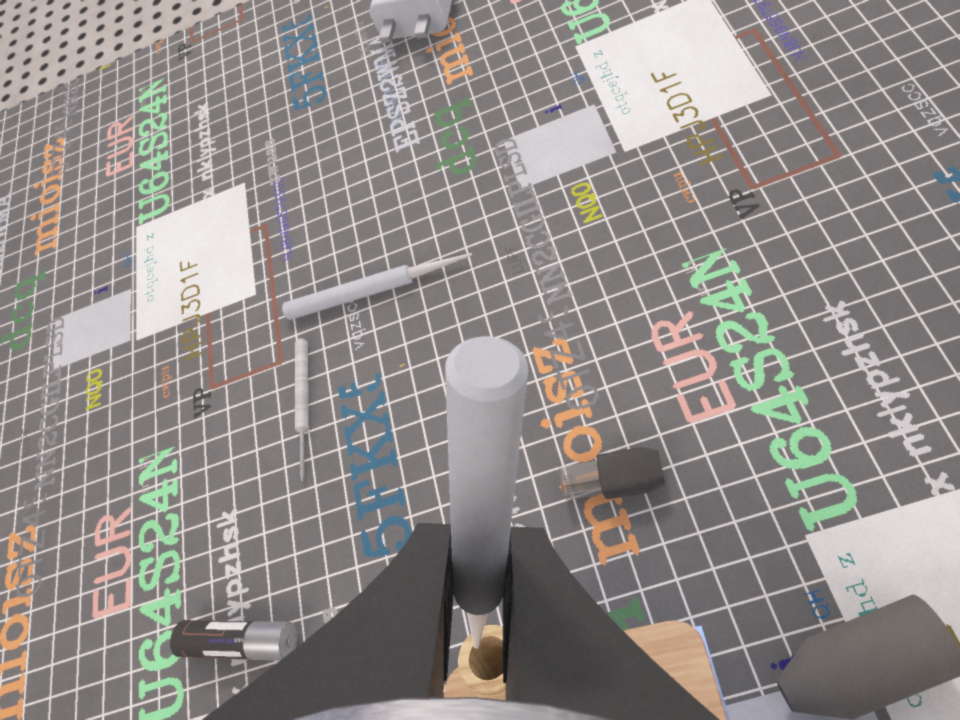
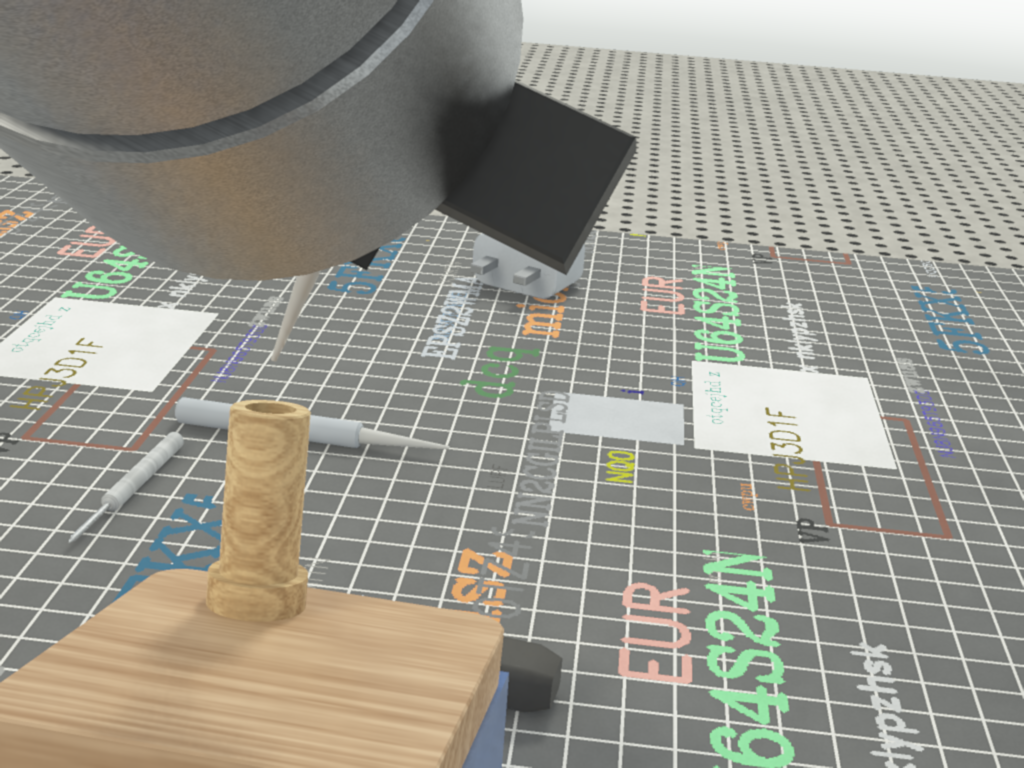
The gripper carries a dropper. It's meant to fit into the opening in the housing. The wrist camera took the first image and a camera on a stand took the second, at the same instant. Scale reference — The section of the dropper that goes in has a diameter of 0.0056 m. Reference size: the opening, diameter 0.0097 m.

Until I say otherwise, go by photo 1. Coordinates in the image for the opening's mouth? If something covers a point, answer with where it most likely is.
(488, 657)
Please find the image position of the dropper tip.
(476, 646)
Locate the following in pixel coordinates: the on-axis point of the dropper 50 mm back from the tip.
(479, 549)
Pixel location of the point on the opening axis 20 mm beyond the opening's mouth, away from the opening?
(460, 627)
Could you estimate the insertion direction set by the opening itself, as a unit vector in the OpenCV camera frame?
[0.30, 0.62, 0.72]
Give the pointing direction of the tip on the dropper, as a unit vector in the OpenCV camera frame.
[-0.02, 0.63, 0.78]
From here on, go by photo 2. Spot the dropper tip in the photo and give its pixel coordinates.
(273, 360)
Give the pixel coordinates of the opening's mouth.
(270, 408)
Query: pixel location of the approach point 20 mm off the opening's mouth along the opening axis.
(278, 303)
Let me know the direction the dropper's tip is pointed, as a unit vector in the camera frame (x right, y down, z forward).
[-0.40, 0.88, 0.26]
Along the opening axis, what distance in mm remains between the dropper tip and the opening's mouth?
9 mm
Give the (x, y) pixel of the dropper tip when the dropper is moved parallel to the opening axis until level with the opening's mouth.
(270, 408)
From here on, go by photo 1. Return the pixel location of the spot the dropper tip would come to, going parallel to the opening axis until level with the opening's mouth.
(488, 659)
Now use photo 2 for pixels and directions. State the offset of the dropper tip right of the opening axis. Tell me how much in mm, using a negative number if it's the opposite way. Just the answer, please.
0
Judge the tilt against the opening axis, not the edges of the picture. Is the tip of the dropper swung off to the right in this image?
No.
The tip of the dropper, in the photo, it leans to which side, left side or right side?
left
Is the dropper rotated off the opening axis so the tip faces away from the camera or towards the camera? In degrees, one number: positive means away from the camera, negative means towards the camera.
+9
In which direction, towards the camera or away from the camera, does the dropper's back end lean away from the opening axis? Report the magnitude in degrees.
towards, 9°
